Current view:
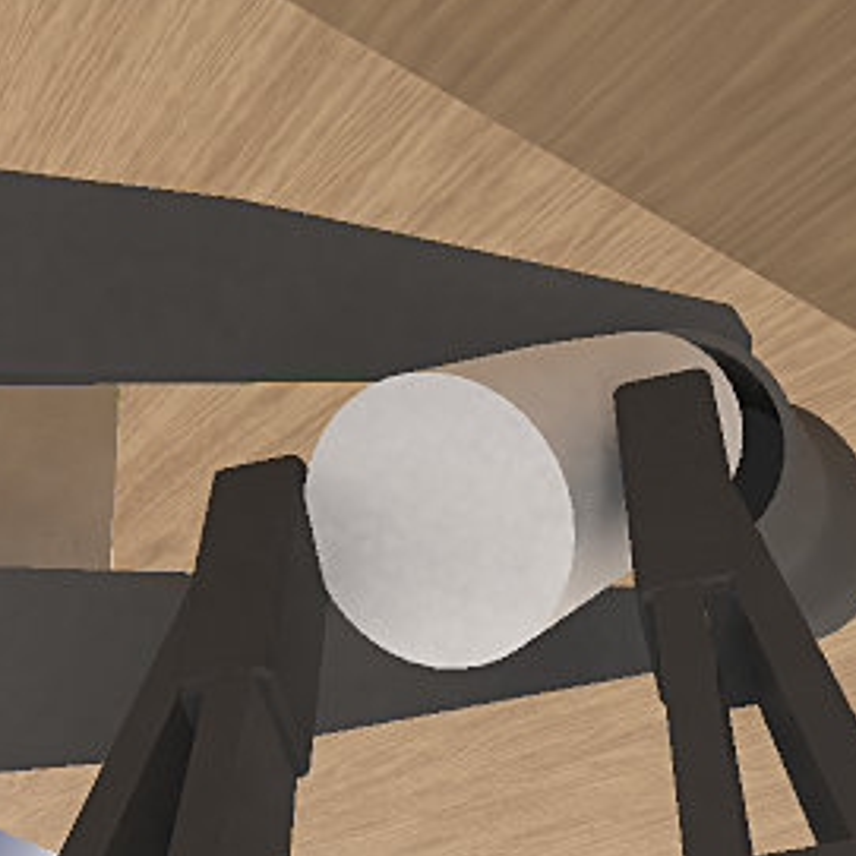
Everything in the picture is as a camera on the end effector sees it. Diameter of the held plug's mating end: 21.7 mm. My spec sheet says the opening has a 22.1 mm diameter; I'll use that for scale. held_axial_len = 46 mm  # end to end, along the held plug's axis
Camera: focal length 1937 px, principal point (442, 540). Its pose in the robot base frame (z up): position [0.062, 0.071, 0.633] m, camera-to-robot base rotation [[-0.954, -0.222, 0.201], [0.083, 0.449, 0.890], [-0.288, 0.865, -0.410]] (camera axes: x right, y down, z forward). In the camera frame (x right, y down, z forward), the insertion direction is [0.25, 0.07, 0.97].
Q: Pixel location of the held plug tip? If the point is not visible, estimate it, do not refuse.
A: (647, 429)

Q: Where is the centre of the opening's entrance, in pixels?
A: (672, 450)

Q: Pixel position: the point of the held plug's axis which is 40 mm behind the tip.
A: (467, 508)

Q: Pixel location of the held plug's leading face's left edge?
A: (557, 429)

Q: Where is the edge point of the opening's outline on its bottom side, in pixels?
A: (673, 561)

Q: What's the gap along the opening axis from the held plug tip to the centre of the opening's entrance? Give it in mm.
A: Can't tell exactly from nearly end-on: about 2 to 22 mm. A look from the side would help.

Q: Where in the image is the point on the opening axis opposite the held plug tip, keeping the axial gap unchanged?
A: (663, 442)

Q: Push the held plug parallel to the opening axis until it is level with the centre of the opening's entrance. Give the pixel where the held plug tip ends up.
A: (657, 437)

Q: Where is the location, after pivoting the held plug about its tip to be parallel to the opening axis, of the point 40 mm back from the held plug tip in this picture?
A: (570, 362)

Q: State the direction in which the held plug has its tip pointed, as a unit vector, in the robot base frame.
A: [-0.21, 0.72, -0.66]

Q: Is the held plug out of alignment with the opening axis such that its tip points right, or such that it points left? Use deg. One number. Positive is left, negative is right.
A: -13

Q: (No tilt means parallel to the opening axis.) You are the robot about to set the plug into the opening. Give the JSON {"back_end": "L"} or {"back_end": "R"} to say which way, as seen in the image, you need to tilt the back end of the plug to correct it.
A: {"back_end": "R"}

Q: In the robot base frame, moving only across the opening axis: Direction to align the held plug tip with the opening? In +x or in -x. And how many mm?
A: -x, 1.8 mm

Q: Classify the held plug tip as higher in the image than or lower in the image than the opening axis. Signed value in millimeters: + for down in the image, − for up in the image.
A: -1.3

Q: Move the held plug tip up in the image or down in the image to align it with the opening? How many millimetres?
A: Down, 1.3 mm

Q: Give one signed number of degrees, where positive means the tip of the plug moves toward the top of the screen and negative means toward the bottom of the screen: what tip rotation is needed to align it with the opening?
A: -16

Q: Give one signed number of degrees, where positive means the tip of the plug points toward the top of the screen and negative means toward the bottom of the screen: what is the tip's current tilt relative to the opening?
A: 16

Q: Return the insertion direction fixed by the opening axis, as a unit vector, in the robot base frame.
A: [-0.06, 0.91, -0.41]
